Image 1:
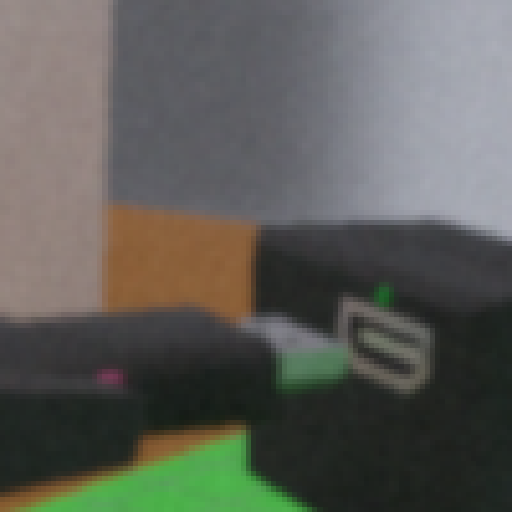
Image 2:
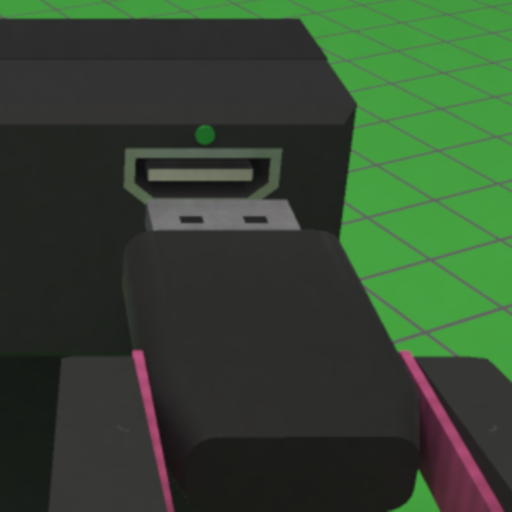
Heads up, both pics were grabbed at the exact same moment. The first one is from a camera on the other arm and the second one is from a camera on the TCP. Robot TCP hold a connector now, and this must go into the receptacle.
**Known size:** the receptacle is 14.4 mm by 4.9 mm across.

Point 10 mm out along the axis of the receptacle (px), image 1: [299, 353]
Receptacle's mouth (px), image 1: [382, 346]
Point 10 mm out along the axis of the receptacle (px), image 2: [217, 225]
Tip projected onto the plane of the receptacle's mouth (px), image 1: [382, 347]
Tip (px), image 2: [214, 218]
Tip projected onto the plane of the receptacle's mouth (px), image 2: [201, 179]
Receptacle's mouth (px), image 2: [201, 178]
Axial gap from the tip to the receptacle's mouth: 8 mm
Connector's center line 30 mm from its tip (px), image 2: [280, 413]
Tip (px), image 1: [312, 353]
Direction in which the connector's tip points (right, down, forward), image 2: [0.00, -0.39, 0.92]
